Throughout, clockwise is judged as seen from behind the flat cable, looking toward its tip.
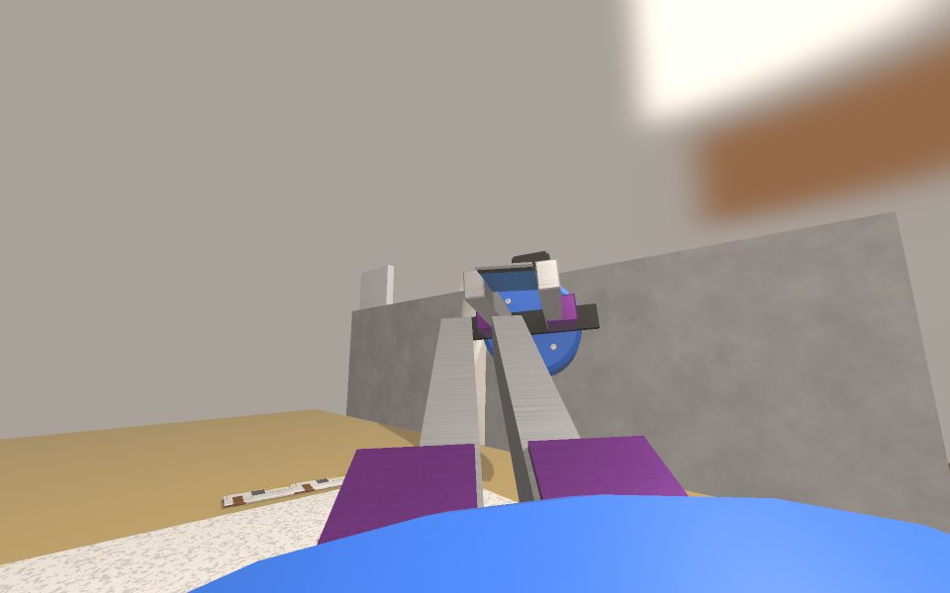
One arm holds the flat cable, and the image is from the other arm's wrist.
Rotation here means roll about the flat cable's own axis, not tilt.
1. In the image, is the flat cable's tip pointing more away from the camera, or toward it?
toward
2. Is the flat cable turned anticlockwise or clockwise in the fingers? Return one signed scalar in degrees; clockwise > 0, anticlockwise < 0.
-5
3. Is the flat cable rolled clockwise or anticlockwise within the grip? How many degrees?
5 degrees anticlockwise
